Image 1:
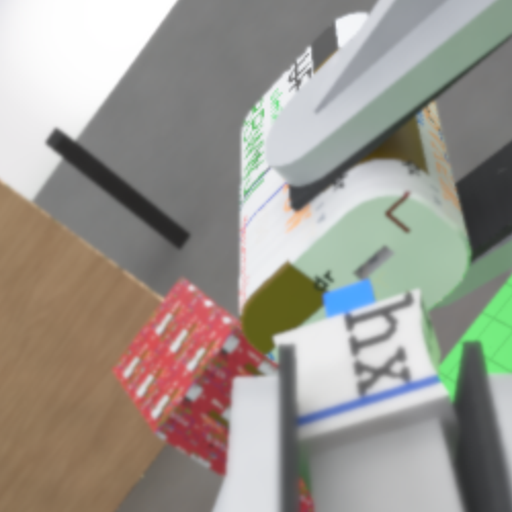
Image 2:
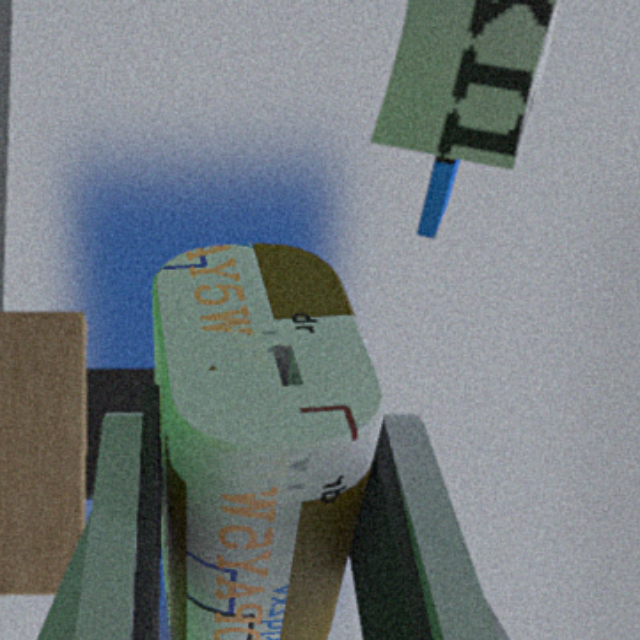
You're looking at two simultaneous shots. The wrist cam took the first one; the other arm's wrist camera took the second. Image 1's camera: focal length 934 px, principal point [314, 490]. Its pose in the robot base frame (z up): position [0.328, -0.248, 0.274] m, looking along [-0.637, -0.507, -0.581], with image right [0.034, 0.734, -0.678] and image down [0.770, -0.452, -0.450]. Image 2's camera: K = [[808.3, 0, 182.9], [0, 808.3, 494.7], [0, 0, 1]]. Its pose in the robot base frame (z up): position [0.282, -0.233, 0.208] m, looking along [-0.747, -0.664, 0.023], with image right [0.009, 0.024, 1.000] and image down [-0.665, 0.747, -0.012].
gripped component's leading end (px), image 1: [348, 291]
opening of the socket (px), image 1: [373, 263]
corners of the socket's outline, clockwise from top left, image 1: [352, 273], [384, 244], [395, 253], [362, 281]
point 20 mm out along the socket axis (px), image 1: [389, 385]
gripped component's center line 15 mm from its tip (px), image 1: [367, 394]
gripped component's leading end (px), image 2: [432, 219]
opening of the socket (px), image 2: [287, 365]
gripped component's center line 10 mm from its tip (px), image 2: [471, 69]
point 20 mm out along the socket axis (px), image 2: [315, 125]
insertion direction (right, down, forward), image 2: [0.00, 0.66, 0.75]
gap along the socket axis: 14 mm
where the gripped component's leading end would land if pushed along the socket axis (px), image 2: [392, 380]
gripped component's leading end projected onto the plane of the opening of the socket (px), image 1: [339, 206]

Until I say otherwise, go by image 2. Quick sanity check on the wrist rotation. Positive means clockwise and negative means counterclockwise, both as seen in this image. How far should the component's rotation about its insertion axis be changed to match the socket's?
-28°

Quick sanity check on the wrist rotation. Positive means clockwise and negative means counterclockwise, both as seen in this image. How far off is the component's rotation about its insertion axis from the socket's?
28°

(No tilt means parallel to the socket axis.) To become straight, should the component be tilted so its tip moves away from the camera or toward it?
It should be tilted so its tip moves toward the camera.

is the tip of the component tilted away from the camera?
yes

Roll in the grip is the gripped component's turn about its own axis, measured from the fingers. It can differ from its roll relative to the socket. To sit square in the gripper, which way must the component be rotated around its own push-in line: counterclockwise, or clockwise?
It must be rotated clockwise, by 19 degrees.

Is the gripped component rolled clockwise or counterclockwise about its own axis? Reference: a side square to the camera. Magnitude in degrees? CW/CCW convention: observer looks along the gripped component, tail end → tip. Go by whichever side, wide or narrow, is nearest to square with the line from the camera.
4 deg clockwise

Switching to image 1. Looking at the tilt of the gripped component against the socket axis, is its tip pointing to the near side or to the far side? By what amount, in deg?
1 deg to the far side

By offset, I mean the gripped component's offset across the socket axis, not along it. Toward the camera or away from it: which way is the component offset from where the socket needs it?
Toward

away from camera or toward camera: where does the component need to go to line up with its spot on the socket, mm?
away from camera, 8 mm
